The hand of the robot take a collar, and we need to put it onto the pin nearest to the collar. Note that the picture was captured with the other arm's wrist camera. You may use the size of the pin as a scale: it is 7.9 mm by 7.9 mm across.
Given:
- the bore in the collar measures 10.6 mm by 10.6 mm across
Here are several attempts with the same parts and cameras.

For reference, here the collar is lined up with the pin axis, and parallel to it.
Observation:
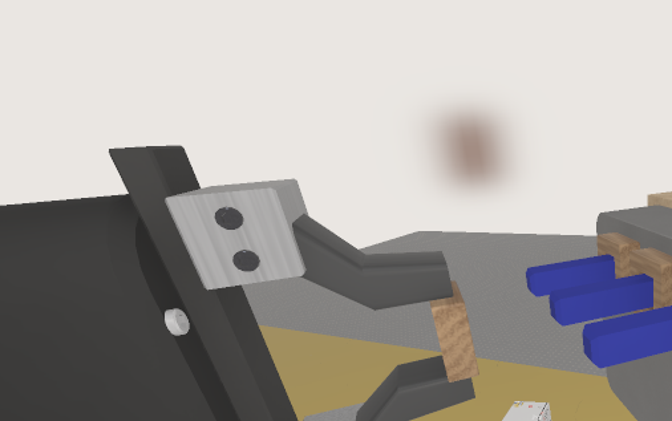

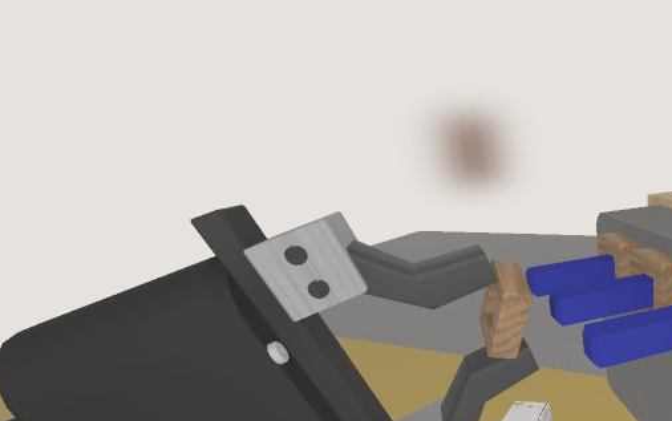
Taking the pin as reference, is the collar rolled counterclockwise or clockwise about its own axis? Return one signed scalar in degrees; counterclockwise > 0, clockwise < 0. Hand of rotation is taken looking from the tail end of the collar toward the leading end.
-12.0
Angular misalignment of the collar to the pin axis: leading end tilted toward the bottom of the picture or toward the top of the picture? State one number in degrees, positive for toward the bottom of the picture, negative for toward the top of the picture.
16.9
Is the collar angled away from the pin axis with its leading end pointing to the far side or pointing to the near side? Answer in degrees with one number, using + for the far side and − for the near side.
7.4

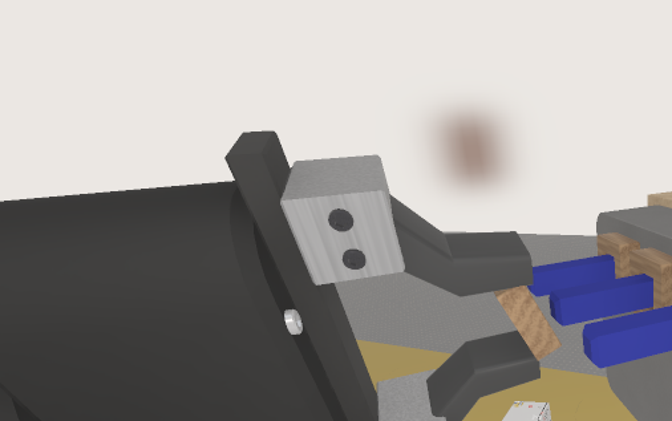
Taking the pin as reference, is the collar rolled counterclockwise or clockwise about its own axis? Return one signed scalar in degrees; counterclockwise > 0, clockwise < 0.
7.4
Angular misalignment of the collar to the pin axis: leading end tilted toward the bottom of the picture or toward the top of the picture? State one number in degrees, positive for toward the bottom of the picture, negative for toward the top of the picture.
-20.4
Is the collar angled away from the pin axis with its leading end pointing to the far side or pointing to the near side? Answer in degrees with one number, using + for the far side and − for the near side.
-9.1

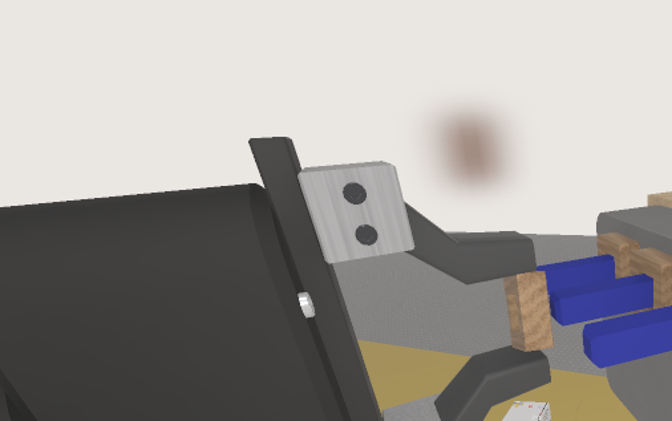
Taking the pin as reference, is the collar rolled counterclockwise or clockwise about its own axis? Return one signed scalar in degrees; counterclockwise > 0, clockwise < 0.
19.2
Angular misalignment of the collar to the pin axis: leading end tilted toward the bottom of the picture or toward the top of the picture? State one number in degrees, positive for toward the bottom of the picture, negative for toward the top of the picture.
4.7
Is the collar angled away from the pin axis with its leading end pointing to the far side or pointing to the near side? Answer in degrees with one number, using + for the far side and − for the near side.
1.7

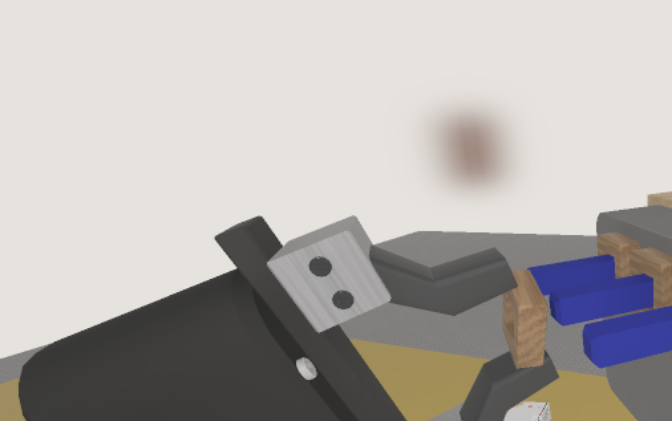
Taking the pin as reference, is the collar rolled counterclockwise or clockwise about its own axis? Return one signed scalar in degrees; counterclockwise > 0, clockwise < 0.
-13.1
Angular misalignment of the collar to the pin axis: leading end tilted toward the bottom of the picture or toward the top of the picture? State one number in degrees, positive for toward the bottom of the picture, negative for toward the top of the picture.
6.6
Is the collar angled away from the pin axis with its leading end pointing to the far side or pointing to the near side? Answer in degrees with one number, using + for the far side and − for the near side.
2.5

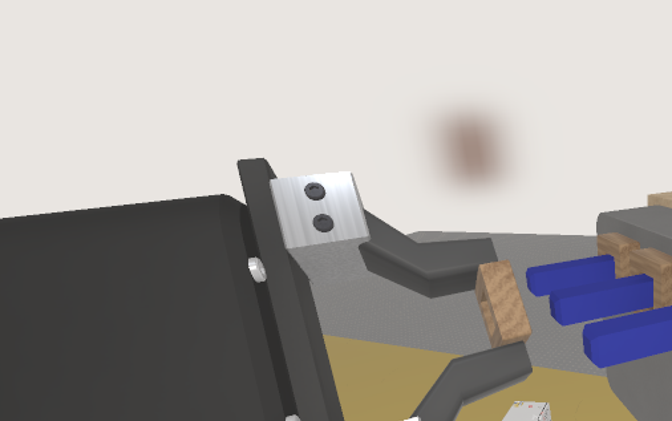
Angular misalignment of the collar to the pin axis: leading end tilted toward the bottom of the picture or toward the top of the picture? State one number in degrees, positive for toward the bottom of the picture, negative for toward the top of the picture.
-2.0
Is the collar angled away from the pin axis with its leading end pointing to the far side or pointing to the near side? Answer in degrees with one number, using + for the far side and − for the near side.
3.3
